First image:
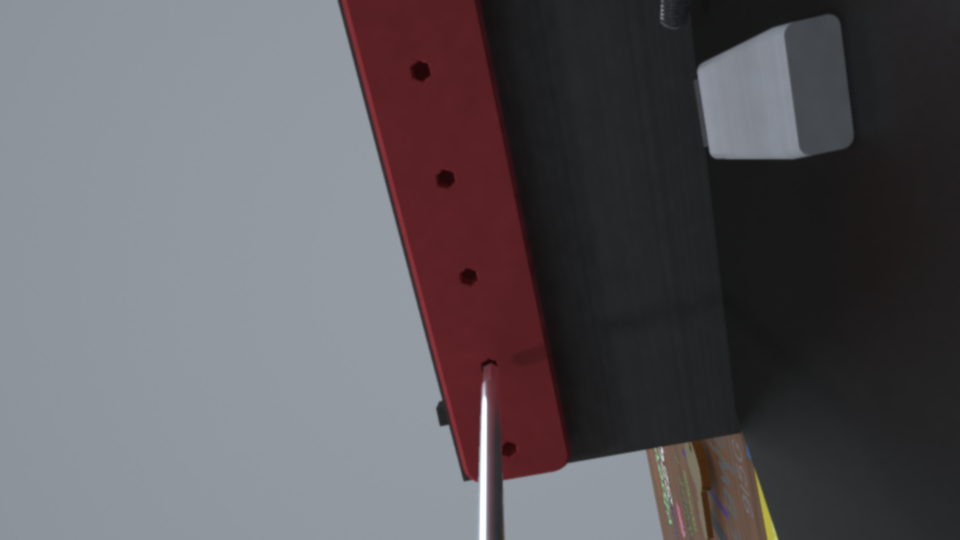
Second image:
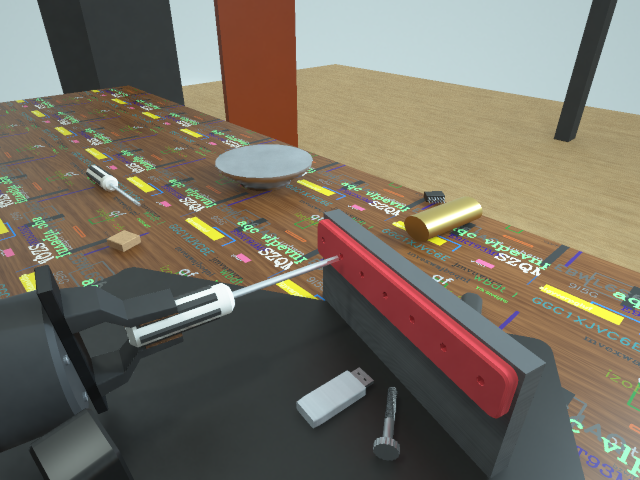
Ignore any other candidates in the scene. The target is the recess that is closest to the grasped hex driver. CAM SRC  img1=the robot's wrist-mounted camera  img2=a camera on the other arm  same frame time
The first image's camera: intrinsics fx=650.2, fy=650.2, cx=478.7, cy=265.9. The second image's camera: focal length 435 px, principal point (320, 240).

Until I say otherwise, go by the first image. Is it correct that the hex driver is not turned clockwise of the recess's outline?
No
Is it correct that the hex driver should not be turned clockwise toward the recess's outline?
Yes
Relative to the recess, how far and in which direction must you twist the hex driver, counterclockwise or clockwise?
Twist it 12° counterclockwise.
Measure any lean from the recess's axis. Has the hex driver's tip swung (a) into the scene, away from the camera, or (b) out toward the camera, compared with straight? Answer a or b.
a
